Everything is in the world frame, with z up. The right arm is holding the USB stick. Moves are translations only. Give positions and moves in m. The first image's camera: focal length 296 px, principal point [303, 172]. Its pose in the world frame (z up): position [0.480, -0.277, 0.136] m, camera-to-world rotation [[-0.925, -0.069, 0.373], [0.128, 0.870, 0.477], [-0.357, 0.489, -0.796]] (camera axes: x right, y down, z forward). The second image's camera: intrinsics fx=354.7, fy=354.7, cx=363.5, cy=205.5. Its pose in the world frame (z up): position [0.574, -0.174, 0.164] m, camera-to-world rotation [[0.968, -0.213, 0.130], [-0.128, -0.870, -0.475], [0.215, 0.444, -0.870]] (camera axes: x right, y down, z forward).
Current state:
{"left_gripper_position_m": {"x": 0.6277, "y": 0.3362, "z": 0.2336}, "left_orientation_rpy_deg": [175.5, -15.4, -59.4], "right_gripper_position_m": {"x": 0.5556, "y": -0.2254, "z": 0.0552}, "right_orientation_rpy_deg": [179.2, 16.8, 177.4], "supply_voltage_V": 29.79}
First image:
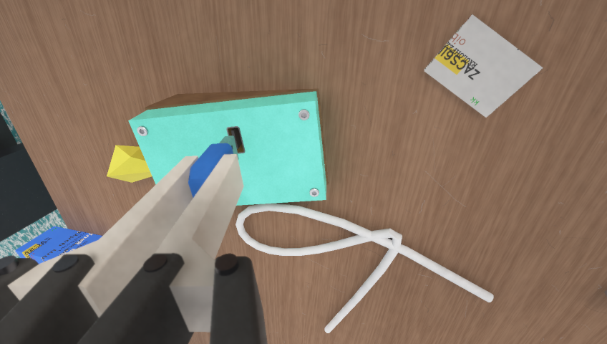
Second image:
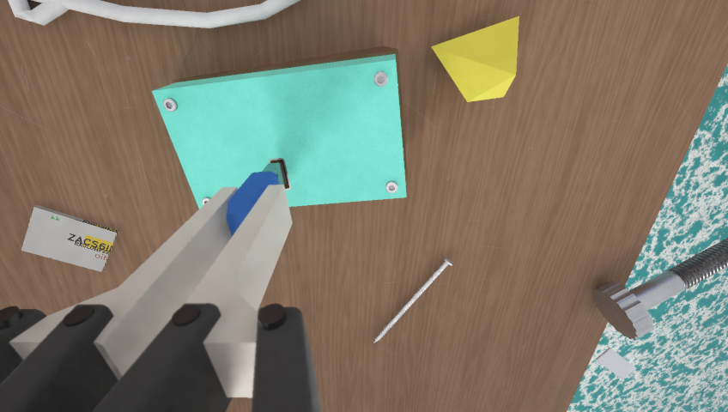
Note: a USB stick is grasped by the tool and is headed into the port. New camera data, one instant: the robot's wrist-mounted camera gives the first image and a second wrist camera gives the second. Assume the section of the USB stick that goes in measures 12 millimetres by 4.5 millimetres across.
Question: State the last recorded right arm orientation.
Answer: [179.2, 16.8, 177.4]
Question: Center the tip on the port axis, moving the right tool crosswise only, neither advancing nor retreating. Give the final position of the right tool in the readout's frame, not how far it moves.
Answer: {"x": 0.5550, "y": -0.2267, "z": 0.0550}
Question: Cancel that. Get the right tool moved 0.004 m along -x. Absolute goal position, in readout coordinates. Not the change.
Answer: {"x": 0.5516, "y": -0.2254, "z": 0.0552}
